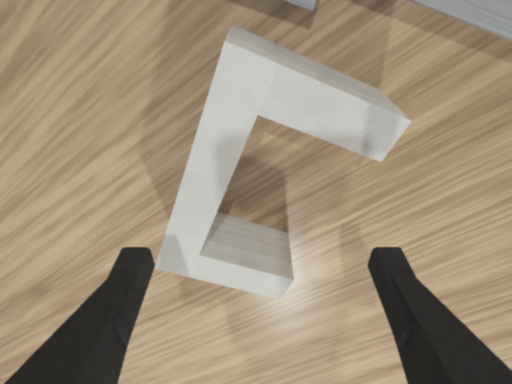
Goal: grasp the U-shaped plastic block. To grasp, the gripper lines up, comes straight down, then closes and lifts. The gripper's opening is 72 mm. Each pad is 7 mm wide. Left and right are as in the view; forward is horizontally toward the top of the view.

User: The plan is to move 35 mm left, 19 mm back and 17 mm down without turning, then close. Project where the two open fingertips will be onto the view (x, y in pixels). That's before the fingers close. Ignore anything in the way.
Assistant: (88, 255) and (261, 255)

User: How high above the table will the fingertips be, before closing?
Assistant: 36 mm

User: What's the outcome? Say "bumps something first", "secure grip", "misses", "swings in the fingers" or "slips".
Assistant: misses

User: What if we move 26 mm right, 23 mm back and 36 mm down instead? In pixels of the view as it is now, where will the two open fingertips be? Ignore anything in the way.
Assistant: (237, 232) and (390, 232)

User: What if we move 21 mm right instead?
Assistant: (215, 256) and (431, 256)
